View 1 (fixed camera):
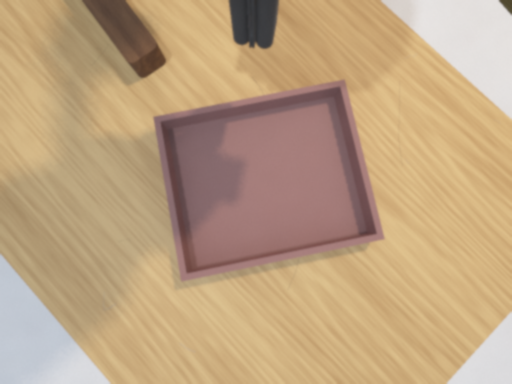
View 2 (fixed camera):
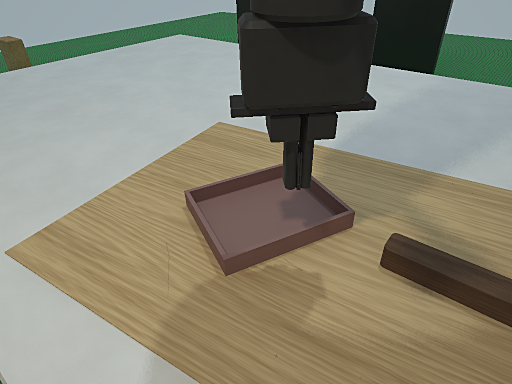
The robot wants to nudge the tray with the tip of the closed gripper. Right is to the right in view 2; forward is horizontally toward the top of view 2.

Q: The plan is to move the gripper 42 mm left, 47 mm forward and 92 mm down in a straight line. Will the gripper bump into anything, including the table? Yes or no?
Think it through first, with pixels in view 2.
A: Path of the gripper's tip: (296, 183) to (244, 235)
Height above the table: 74 mm to -18 mm
After 86 mm, a finger hits the tray at (253, 232).
Answer: Yes
